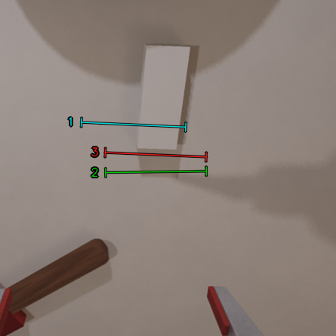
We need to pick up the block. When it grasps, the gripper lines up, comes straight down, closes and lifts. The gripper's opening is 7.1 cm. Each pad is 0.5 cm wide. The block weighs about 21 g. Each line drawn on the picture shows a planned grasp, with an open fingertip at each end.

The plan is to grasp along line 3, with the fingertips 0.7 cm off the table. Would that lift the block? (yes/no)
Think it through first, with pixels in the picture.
Open fingertips: (105, 152) and (206, 156)
Way in: clear.
Between the pads: nothing. They close 0.4 cm to the side of it.
Answer: no
